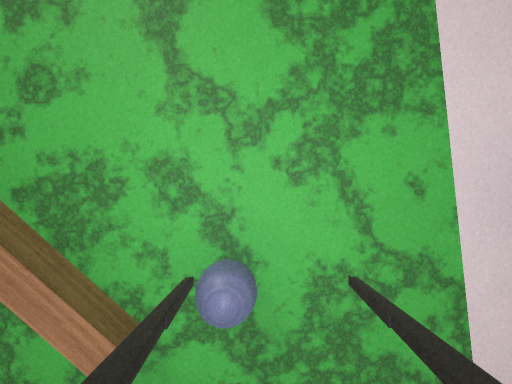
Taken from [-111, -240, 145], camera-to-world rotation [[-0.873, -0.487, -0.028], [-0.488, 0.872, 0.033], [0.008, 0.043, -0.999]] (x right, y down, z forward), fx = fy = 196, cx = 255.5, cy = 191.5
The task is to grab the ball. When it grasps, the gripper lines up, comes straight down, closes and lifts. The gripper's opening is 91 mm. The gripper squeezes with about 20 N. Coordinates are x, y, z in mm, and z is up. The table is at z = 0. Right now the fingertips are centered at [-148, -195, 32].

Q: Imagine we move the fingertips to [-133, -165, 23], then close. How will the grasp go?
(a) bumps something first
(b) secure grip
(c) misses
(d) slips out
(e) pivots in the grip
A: b

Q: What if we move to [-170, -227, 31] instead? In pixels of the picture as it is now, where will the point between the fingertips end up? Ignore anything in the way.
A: [331, 250]
